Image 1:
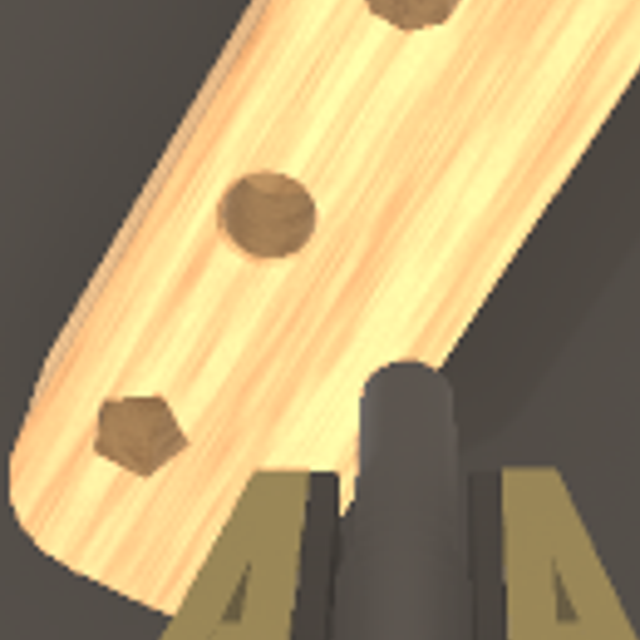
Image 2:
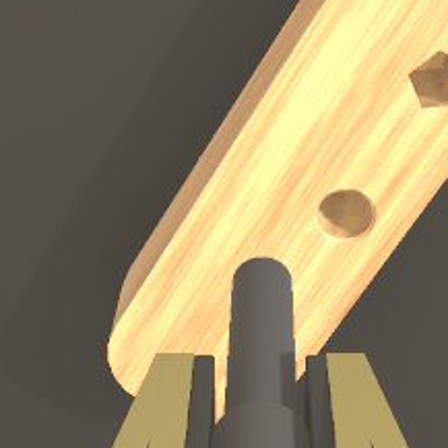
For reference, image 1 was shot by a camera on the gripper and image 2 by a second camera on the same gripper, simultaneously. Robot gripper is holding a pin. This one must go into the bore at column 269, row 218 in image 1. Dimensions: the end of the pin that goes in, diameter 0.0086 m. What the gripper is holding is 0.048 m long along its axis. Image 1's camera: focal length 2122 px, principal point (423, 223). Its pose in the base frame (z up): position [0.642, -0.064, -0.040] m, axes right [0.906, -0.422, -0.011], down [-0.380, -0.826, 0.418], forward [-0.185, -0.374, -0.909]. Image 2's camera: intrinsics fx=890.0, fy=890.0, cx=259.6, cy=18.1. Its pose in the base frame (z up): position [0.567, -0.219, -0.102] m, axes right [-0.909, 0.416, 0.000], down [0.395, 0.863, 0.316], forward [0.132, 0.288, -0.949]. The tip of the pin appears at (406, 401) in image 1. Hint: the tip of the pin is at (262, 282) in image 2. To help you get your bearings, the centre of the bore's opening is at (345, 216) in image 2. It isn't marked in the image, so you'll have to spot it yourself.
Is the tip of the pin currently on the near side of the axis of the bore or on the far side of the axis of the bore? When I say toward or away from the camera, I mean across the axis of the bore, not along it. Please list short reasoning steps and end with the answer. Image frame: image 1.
Image 1: tip at (406, 401), bore at (269, 218)
Image 2: tip at (262, 282), bore at (345, 216)
Let g be the gap along the axis, d the offset away from image 1's camera, and s the offset to the right in image 1
s ≈ 15.1 mm
In image 1 it looks 14.1 mm out along the axis: 0.42 g + 0.9 d - 0.07 s = 14.1
In image 2 it looks 7.3 mm out along the axis: 0.52 g - 0.82 d - 0.25 s = 7.3
Solving: g = 27.6 mm, d = 4.0 mm
So: Far side
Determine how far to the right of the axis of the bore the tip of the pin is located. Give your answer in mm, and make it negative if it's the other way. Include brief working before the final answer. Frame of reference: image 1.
Tip at (406, 401), bore at (269, 218)
Gap along the axis ≈ 27.6 mm
Pushed straight in, it lands at (411, 268)
Its miss has a component of 146.9 px right
Scale that way ≈ 9.71 px/mm
Offset = 146.9 / 9.71 = 15.1 mm
So: 15.1
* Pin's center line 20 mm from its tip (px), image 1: (404, 521)
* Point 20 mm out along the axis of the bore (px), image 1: (253, 307)
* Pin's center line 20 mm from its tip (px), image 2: (261, 380)
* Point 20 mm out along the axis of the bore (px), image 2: (357, 285)
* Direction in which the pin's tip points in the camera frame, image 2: [0.01, -0.31, 0.95]
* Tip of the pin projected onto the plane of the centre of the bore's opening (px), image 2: (261, 187)
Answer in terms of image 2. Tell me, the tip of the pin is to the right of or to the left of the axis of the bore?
Left
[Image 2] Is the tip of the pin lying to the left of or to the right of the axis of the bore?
Left
